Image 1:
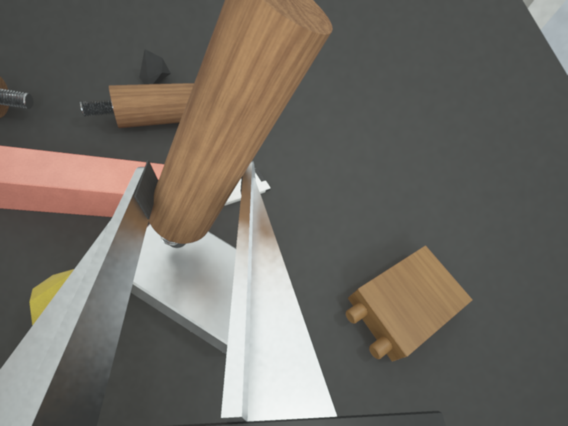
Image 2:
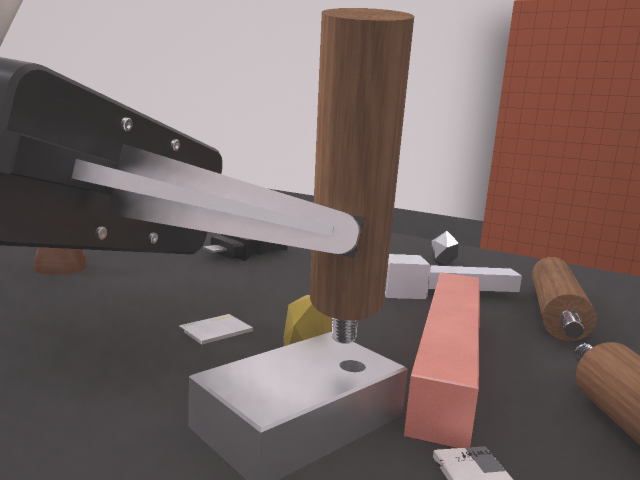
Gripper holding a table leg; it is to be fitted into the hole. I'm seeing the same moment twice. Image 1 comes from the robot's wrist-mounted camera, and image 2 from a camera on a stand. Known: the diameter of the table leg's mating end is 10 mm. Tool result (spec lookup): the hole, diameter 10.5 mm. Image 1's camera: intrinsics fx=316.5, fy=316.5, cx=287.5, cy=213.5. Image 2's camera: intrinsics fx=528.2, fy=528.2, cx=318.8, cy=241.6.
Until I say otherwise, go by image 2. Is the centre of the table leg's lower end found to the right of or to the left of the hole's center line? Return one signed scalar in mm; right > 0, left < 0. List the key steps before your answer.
Leading end at x=344, y=336, hole at x=352, y=366
Gap along the axis ≈ 10.8 mm
Pushed straight in, it lands at x=341, y=361
Its miss has a component of 10.9 px left
Scale that way ≈ 2.51 px/mm
Offset = 10.9 / 2.51 = 4.3 mm
So: -4.3
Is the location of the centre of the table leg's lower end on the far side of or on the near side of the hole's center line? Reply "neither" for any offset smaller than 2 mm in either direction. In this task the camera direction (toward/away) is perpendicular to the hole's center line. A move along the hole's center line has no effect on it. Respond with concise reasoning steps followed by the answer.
Image 2: leading end at x=344, y=336, hole at x=352, y=366
Image 1: leading end at x=170, y=237, hole at x=177, y=239
Let g be the gap along the axis, d the offset away from image 2's camera, and s the offset to the right in image 2
s ≈ -4.3 mm
In image 2 it looks 11.1 mm out along the axis: 0.9 g + 0.44 d = 11.1
In image 1 it looks -3.2 mm across the axis (right is positive): -1.0 d + 0.04 s = -3.2
Solving: g = 10.9 mm, d = 3.0 mm
So: Far side
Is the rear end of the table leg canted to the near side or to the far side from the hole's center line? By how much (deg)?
17 degrees to the near side
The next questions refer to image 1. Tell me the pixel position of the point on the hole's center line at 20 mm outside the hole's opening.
x=175, y=219
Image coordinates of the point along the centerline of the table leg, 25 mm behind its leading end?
x=183, y=209
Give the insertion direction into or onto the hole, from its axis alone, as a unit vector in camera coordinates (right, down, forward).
[-0.22, 0.54, 0.81]
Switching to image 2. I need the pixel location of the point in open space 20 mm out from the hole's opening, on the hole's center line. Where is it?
x=356, y=318
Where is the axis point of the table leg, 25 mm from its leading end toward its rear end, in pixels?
x=347, y=284
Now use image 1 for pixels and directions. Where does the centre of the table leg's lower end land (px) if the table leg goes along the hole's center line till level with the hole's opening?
x=171, y=247
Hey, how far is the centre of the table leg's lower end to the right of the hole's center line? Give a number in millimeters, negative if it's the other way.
-3.3
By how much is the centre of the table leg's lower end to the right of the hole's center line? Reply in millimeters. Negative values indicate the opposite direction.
-3.3
